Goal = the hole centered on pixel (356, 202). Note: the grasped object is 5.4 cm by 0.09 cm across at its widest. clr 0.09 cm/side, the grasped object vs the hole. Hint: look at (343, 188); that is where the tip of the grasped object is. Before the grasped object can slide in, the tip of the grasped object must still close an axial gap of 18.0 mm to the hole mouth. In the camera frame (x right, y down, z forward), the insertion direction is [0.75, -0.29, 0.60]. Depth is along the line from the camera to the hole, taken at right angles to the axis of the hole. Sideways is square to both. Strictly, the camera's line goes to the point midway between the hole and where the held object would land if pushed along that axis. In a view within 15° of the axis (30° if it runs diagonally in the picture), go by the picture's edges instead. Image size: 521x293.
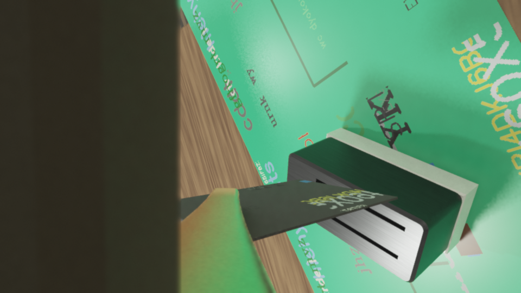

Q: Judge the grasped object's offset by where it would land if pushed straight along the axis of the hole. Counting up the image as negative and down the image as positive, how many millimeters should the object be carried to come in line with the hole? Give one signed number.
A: +9 mm

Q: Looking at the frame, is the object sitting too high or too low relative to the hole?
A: Too high

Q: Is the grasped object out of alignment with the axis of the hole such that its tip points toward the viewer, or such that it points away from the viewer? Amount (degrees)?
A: Away, 11.1°

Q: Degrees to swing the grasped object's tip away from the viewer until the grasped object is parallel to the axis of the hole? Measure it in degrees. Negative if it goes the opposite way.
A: -11.1

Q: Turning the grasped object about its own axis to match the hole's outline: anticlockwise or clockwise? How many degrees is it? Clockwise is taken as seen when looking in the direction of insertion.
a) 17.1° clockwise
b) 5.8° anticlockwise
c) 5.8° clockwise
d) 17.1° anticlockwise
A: a

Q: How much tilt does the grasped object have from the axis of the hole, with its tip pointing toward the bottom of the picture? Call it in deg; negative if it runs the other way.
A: 9.8

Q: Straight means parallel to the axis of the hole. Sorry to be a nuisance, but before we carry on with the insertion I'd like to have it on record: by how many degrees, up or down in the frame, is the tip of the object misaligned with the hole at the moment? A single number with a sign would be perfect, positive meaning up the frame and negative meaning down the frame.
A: -9.8°

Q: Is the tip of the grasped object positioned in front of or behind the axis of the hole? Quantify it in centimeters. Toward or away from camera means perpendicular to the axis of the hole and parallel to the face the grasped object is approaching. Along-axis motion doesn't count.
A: In front, 1.6 cm

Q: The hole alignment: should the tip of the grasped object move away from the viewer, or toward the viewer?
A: Away
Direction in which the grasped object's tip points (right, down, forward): [0.73, -0.05, 0.69]
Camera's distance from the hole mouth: 21.0 cm
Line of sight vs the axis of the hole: 44.6°
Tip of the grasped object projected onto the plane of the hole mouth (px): (366, 175)
